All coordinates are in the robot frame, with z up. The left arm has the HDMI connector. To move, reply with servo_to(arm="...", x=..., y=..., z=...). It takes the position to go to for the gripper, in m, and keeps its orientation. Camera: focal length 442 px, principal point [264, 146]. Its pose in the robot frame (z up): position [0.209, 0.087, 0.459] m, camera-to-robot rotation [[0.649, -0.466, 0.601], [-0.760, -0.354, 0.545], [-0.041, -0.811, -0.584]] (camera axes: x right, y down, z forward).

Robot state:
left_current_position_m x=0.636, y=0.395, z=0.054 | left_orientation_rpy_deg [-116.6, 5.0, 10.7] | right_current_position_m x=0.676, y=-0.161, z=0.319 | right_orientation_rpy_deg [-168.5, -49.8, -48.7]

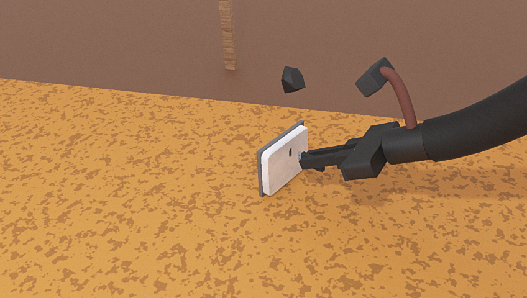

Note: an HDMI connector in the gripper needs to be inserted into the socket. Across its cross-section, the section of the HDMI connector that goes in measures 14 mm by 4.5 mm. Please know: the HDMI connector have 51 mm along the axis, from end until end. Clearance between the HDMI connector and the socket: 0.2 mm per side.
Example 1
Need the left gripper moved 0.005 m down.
servo_to(arm="left", x=0.636, y=0.395, z=0.049)
